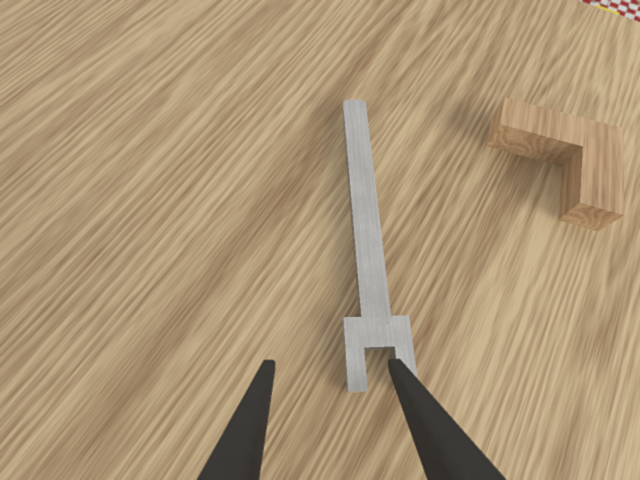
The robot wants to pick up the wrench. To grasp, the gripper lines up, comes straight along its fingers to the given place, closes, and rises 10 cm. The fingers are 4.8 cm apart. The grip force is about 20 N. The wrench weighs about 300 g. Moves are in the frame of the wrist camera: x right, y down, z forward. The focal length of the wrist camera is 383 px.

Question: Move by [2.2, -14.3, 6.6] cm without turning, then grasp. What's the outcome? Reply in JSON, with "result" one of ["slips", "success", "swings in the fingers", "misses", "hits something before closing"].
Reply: {"result": "misses"}

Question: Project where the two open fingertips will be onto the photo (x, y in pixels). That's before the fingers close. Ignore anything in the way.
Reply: [324, 88] and [404, 89]
